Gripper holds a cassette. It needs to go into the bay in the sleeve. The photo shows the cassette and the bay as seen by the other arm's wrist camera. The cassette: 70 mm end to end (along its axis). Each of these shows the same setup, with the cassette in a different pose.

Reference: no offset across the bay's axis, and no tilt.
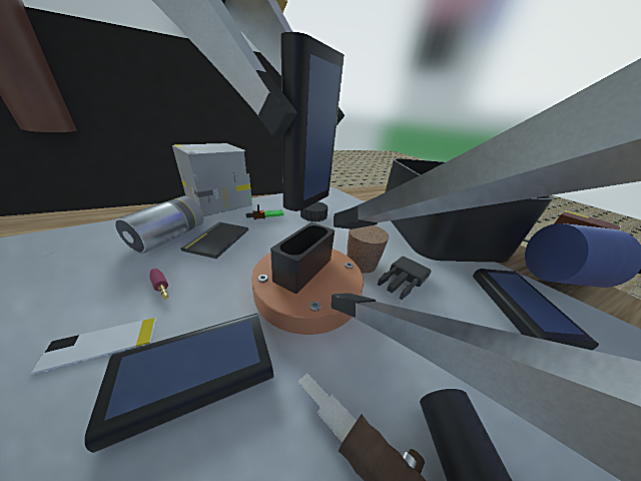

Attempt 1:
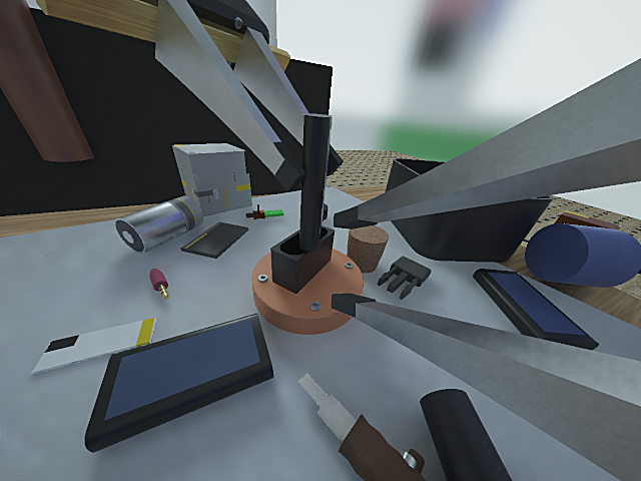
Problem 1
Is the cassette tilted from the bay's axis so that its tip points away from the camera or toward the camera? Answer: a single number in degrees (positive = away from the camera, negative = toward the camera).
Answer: 0.0

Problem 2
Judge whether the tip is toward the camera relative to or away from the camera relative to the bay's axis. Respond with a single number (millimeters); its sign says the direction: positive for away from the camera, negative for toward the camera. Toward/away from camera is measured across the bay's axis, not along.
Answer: 0.9

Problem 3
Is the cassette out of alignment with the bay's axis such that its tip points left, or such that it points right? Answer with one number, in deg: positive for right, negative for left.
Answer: 0.0

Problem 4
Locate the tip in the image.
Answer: (311, 235)

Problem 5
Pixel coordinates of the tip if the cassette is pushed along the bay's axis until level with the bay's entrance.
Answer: (311, 238)

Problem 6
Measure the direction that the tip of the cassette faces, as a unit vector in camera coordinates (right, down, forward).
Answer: [-0.08, 0.83, 0.56]

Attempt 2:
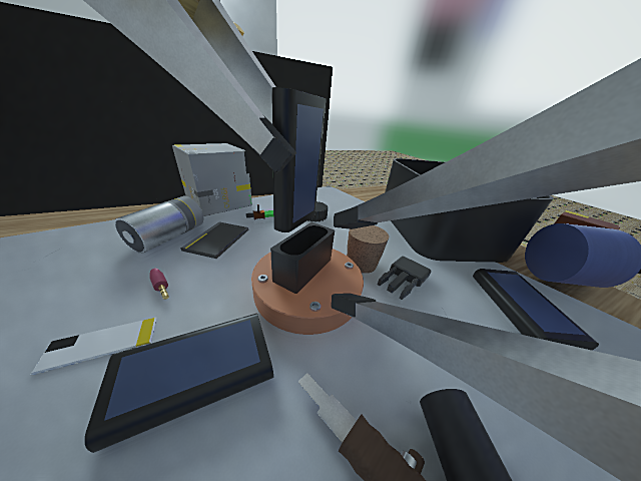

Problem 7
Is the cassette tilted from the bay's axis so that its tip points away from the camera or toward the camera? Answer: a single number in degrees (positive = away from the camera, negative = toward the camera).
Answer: -1.7

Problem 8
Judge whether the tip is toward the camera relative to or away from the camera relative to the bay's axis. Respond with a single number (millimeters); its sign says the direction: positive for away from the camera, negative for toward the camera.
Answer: 5.0

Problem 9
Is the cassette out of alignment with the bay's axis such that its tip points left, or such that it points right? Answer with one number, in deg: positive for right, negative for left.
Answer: -1.1

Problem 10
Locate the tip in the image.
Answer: (296, 220)

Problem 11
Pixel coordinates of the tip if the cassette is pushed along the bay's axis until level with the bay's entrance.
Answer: (295, 234)

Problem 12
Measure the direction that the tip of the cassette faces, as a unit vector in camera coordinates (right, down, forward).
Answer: [-0.10, 0.84, 0.53]

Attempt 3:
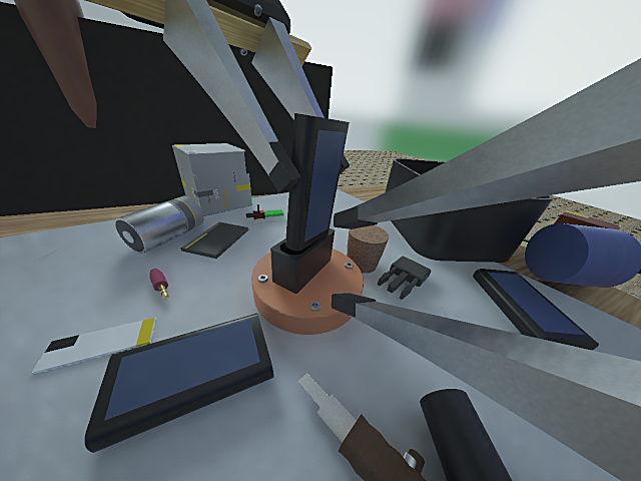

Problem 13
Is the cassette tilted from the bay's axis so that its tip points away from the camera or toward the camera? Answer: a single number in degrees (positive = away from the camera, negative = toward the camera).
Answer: -1.7

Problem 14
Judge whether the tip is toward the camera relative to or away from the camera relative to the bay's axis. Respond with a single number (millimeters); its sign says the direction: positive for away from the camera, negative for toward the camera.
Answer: -1.9

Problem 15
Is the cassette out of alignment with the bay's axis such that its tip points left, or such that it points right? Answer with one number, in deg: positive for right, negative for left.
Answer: -3.5

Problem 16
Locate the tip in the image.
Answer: (308, 238)

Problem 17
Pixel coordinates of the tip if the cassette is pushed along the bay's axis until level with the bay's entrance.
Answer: (308, 240)

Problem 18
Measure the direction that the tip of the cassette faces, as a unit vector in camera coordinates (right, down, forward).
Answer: [-0.14, 0.84, 0.53]

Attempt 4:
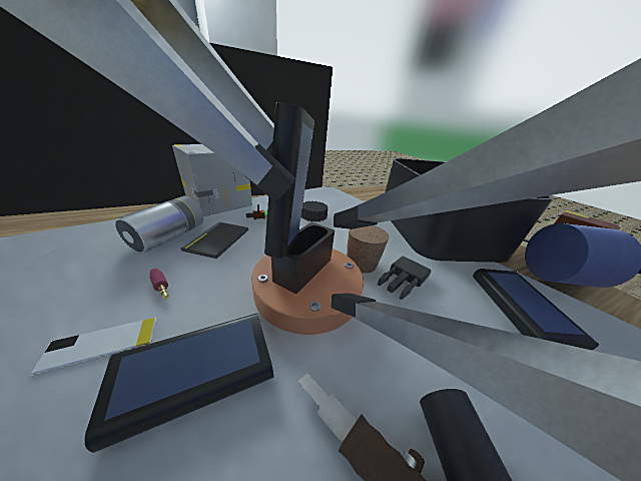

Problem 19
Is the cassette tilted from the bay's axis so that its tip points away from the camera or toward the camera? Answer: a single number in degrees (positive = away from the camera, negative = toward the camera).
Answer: -9.1

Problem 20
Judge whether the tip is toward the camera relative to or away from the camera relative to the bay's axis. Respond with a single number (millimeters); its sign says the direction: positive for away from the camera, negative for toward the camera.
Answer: -13.5

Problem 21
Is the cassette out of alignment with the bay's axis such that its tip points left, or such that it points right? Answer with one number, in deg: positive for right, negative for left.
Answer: -5.9

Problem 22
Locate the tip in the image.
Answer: (283, 244)

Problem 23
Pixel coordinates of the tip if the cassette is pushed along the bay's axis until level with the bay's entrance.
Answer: (283, 249)

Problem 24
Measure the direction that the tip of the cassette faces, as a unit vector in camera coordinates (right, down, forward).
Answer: [-0.17, 0.90, 0.40]

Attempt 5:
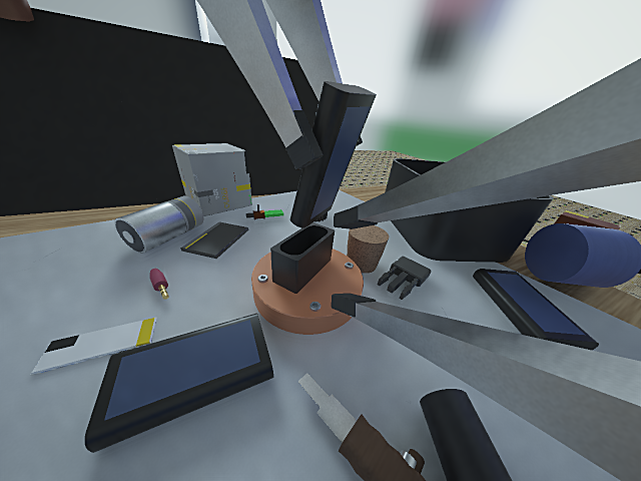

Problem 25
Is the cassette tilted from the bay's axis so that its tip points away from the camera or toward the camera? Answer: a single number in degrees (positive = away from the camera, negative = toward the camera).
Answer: 11.2

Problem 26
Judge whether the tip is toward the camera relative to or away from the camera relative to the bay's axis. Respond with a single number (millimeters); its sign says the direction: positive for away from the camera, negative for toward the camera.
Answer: 5.8

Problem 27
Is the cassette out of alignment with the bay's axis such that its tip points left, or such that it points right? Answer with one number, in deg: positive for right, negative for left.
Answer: -11.7

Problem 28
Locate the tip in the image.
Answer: (312, 213)

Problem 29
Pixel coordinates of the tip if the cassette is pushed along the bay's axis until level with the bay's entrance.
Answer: (310, 234)

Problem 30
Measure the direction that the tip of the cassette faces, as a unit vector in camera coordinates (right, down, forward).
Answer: [-0.28, 0.68, 0.68]

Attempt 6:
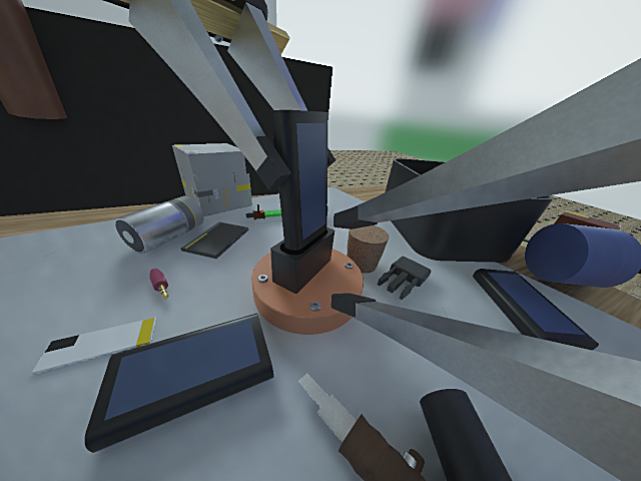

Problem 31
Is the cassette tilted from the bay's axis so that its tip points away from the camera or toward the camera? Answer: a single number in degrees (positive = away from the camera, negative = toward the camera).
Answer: -3.1

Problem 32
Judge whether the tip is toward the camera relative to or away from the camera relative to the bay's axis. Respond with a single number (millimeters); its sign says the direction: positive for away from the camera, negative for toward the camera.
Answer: -2.9

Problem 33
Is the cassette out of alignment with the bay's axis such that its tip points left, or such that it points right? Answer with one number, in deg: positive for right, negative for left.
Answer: 5.2

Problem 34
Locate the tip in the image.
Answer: (307, 236)

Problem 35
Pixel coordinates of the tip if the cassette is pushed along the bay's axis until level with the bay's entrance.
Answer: (307, 241)

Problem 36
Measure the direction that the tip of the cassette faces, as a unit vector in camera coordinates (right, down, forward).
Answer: [0.01, 0.86, 0.51]

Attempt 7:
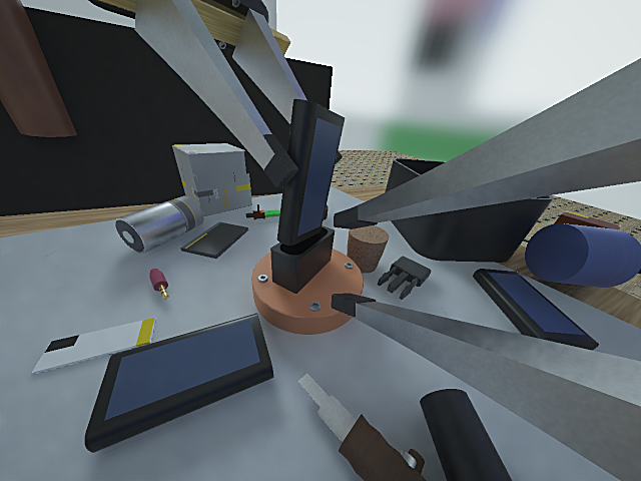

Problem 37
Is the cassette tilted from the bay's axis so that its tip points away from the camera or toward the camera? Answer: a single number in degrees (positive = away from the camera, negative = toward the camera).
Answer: -6.4

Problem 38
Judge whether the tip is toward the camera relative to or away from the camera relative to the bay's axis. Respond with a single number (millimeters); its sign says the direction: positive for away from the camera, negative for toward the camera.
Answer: -5.0

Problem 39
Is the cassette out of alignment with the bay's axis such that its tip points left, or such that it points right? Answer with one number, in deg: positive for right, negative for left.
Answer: -6.8

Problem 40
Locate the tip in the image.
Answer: (300, 234)

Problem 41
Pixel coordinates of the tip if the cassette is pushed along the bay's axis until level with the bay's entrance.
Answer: (300, 242)

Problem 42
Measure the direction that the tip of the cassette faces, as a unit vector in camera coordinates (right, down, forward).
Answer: [-0.20, 0.87, 0.45]
